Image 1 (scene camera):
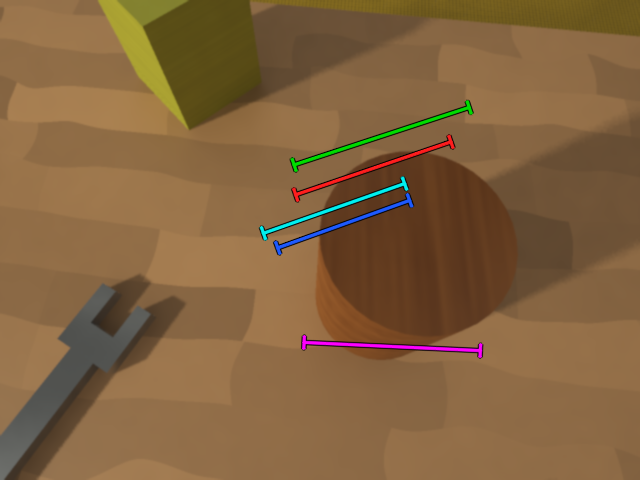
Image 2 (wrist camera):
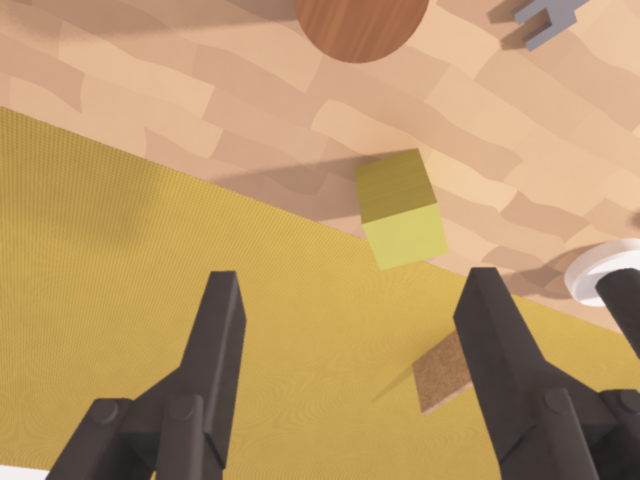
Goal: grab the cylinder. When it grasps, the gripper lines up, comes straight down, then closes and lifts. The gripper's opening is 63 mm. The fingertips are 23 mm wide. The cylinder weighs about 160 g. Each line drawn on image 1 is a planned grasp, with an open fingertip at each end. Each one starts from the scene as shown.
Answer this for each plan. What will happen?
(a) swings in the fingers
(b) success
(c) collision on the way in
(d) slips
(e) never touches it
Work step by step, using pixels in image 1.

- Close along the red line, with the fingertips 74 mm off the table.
Open fingertips: (295, 194) and (450, 141)
Way in: clear.
The fingers overlap it by 8 mm from their tips.
They meet a corner or a slope.
That's too steep for friction to hold.
Answer: d

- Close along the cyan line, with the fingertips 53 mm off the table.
Open fingertips: (263, 233) and (404, 183)
Way in: a finger hits the cylinder at (455, 162).
Answer: c
